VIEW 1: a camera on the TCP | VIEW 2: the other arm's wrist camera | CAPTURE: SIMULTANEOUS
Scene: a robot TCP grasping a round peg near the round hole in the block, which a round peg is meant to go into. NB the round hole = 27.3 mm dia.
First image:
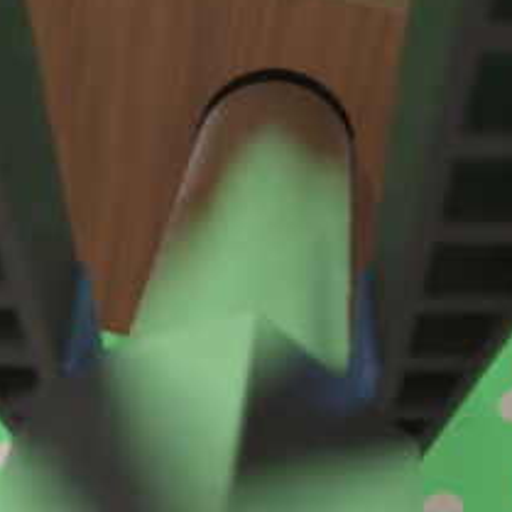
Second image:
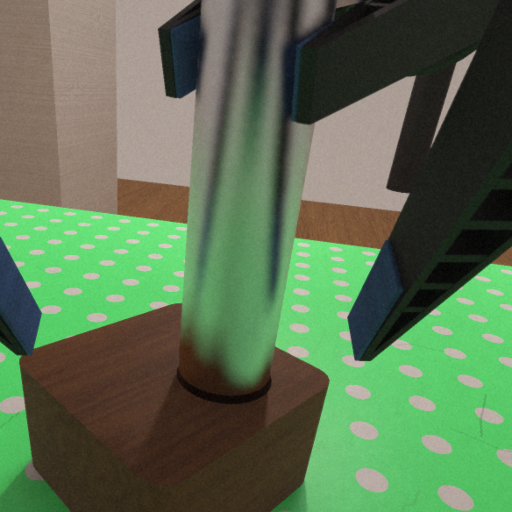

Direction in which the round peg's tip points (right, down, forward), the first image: [0.10, -0.62, 0.77]
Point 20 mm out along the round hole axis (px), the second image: (231, 312)
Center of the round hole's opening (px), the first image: (274, 151)
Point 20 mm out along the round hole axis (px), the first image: (265, 199)
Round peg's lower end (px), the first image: (273, 160)
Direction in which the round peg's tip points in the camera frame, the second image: [-0.07, 0.87, 0.48]
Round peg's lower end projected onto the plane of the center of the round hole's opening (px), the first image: (274, 154)
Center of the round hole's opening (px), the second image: (224, 374)
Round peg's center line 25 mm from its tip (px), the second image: (233, 286)
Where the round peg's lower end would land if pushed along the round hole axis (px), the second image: (222, 375)
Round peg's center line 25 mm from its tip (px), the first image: (261, 223)
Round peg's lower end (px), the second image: (223, 368)
